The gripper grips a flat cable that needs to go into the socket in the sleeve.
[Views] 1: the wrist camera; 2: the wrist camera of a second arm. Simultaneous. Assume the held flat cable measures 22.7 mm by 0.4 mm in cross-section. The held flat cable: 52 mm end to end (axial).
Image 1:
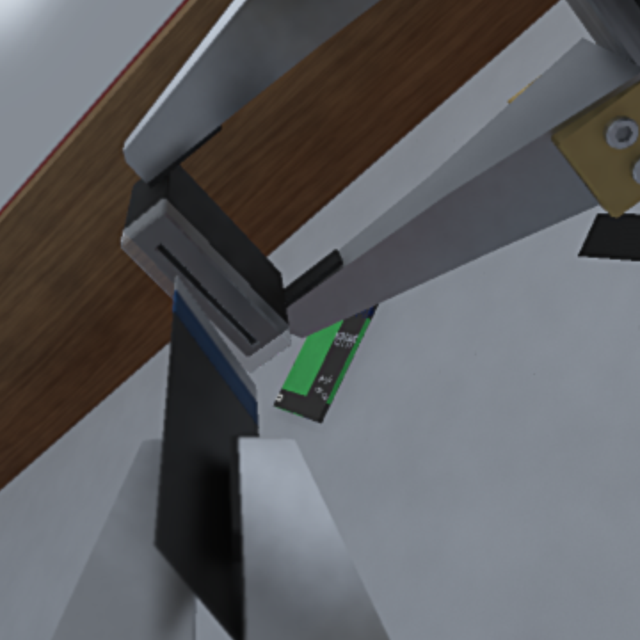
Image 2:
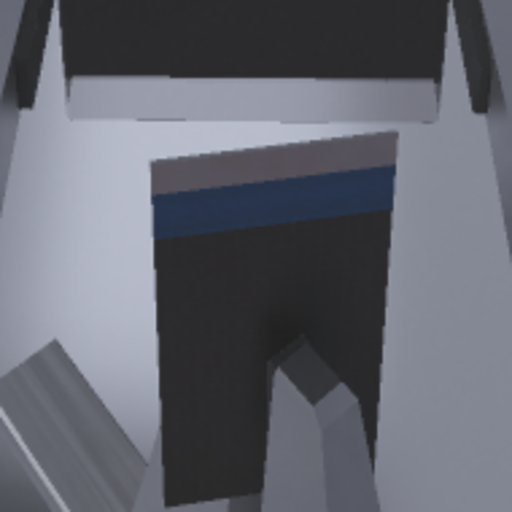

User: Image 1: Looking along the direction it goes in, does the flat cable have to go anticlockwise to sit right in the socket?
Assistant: Yes
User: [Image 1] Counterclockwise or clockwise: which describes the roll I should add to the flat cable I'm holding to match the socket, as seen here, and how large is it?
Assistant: Counterclockwise, 9°.
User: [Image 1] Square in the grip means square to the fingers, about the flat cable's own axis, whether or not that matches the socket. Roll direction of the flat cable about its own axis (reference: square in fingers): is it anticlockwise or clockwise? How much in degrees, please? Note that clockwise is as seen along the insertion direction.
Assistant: 31° anticlockwise
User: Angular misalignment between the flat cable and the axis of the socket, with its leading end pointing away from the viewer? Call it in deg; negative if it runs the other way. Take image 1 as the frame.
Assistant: 0
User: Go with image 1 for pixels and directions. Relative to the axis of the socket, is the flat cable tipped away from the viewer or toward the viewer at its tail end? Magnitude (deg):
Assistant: 0°
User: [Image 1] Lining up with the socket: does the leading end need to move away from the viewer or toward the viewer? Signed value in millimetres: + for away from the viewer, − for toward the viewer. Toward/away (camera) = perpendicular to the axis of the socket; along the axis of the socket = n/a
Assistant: -1.6
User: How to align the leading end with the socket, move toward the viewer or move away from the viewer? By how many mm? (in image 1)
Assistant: 1.6 mm toward
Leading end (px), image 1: (216, 333)
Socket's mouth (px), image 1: (208, 296)
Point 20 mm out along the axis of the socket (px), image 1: (207, 369)
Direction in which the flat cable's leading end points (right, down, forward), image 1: [0.00, -0.38, 0.92]
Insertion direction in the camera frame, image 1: [0.00, -0.38, 0.92]
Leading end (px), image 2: (275, 146)
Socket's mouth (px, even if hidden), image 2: (252, 81)
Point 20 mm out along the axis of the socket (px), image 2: (252, 235)
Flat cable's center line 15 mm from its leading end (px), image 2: (273, 258)
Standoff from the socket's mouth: 8.1 mm
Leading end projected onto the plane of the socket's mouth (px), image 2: (276, 81)
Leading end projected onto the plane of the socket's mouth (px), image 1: (216, 305)
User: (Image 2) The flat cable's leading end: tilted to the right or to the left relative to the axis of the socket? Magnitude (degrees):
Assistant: 0°
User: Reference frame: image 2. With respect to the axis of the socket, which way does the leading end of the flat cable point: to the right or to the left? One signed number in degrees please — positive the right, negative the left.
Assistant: 0
